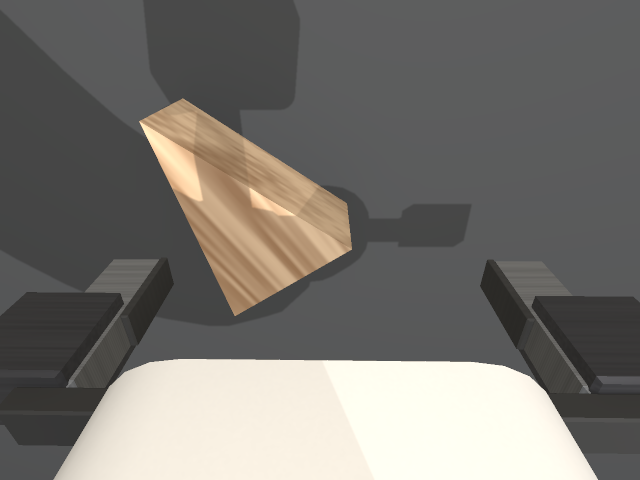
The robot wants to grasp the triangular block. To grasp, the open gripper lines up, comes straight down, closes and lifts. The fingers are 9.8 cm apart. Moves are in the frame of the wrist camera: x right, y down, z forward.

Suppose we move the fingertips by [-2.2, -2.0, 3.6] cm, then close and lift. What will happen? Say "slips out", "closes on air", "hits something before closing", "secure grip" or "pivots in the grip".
secure grip

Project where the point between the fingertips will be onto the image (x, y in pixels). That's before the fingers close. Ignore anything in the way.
[270, 215]

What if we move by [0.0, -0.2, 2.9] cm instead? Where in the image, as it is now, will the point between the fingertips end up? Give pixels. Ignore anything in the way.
[324, 259]

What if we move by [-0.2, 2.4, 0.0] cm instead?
[319, 347]
